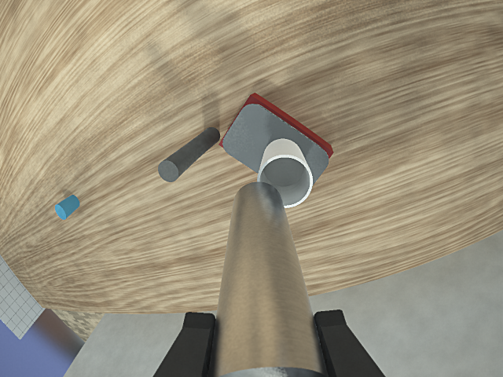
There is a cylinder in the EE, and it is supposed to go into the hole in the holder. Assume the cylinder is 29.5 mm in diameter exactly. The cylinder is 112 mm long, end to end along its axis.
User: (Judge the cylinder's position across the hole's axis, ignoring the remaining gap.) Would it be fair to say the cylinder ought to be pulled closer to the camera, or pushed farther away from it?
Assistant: pulled
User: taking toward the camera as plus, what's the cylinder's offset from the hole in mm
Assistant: -14 mm
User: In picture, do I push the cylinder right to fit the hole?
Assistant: Yes
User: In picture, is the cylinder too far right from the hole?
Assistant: No
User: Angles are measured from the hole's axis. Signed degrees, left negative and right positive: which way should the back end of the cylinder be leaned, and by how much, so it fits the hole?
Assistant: -5.9°
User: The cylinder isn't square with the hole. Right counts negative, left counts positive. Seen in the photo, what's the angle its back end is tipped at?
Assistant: -5.9°
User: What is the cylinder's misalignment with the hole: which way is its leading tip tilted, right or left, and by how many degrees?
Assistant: Left, 5.9 degrees
